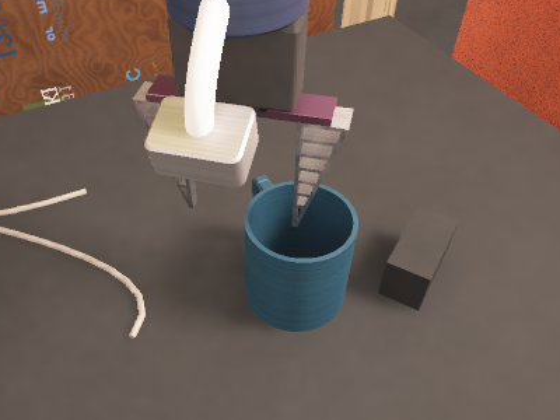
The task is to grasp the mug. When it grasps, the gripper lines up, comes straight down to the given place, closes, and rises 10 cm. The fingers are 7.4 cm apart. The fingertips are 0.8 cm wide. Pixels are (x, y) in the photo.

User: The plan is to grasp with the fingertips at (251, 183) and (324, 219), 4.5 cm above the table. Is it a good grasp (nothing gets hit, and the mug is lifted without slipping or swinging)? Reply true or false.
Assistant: false
